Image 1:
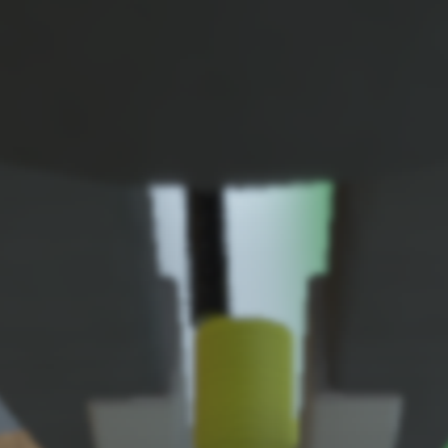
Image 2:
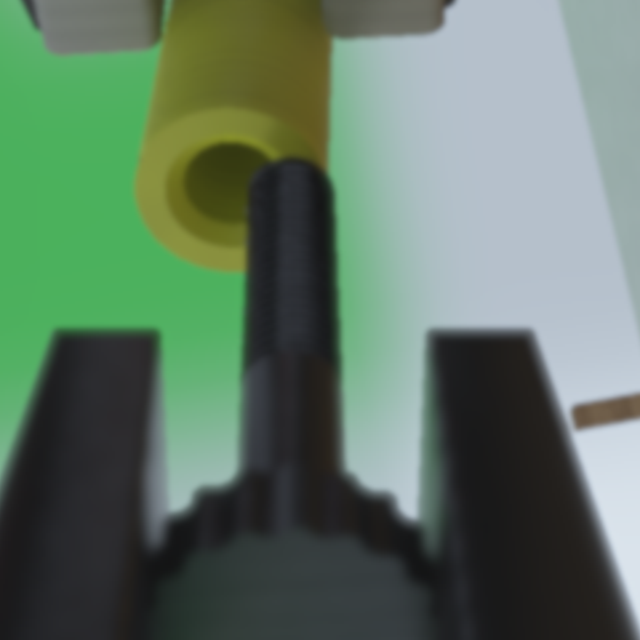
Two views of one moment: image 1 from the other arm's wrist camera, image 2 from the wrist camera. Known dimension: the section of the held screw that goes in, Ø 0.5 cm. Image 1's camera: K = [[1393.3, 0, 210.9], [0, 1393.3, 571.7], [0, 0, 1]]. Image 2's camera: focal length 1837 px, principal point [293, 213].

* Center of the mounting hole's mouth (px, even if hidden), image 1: [243, 338]
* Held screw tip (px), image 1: [210, 324]
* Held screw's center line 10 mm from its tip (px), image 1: [206, 239]
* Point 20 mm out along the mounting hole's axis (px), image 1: [241, 172]
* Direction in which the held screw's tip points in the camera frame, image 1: [0.04, 0.97, -0.24]
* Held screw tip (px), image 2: [291, 192]
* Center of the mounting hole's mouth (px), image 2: [231, 192]
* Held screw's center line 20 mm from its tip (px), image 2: [291, 414]
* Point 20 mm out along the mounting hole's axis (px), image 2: [205, 420]
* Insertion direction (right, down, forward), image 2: [0.03, -0.55, 0.84]
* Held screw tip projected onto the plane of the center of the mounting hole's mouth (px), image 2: [292, 179]
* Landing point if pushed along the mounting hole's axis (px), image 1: [210, 336]
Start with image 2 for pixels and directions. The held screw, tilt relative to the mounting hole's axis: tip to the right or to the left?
Left
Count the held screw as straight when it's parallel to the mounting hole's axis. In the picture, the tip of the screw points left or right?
left
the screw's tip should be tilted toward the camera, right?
yes
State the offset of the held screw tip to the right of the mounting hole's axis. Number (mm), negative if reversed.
3.4
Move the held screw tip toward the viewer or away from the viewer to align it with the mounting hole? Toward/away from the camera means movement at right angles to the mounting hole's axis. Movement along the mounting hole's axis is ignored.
Away
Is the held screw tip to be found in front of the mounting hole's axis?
Yes
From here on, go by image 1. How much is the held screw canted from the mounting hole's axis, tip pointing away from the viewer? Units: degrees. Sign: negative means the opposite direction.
1.7
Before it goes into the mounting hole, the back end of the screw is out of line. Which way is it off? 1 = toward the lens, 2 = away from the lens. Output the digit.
1
